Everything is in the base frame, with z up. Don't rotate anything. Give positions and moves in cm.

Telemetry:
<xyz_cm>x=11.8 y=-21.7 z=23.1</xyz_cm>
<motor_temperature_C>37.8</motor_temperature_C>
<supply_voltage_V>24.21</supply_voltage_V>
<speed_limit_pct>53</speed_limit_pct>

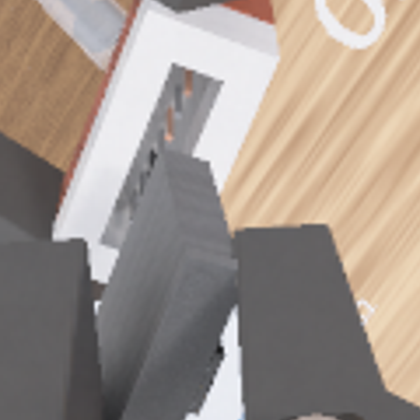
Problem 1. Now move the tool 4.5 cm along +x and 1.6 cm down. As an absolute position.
x=16.3 y=-21.7 z=21.5
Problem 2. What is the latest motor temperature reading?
37.8 C
